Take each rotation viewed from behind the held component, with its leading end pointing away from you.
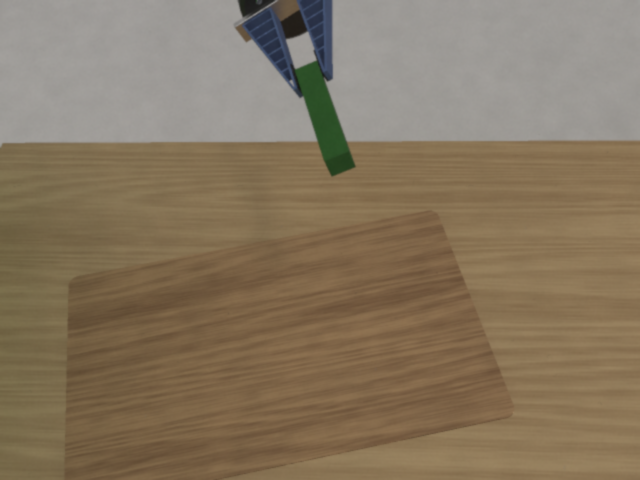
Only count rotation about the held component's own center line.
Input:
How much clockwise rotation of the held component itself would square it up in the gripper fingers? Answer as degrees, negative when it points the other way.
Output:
10
